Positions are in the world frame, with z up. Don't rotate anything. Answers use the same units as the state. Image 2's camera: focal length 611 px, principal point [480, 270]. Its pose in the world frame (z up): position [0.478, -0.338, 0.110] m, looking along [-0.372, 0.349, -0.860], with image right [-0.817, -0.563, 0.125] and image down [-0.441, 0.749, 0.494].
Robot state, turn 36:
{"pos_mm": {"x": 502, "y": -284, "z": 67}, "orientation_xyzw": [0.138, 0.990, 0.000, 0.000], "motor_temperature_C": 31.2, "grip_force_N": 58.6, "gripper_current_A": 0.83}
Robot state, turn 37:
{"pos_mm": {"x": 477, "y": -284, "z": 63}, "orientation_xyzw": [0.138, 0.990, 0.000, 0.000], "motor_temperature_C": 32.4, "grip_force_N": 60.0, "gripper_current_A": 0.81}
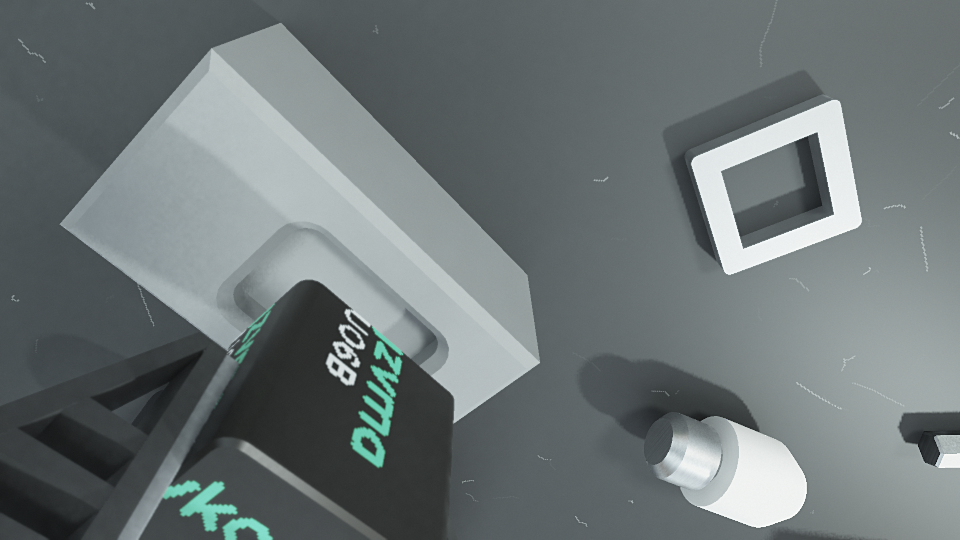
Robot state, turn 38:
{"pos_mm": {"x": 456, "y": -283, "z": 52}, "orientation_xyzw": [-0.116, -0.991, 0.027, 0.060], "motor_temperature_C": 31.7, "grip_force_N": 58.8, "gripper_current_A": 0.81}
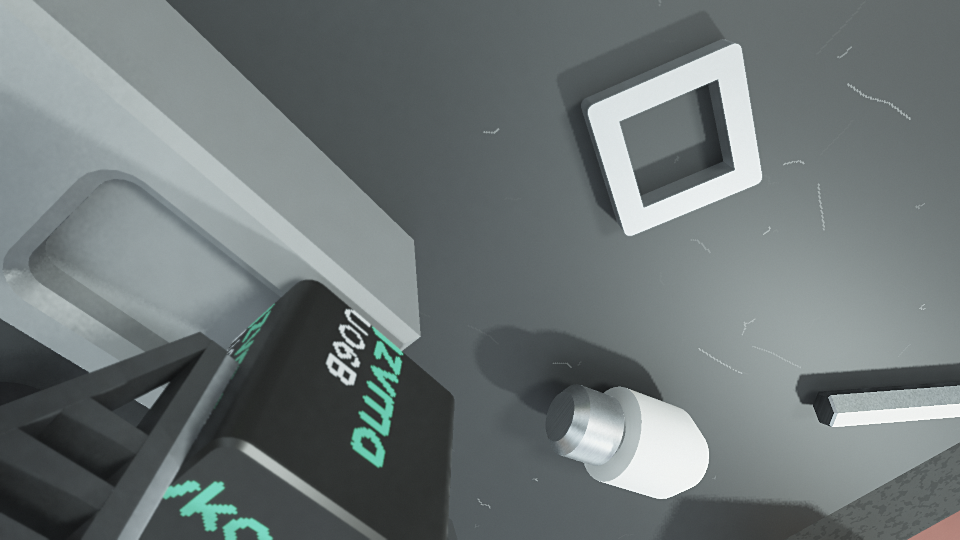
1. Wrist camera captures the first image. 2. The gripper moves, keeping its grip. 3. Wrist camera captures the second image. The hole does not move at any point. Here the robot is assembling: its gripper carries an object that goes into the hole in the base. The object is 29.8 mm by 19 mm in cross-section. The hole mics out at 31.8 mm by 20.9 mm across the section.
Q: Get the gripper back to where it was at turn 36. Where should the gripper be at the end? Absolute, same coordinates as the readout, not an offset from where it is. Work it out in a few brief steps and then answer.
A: Now at {"x": 456, "y": -283, "z": 52}
Move by {"x": 46, "y": -1, "z": 15}
x: 456 + 46 = 502
y: -283 - 1 = -284
z: 52 + 15 = 67
Final answer: {"x": 502, "y": -284, "z": 67}

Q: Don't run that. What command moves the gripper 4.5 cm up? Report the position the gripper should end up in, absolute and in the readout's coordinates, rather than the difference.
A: {"x": 456, "y": -283, "z": 97}
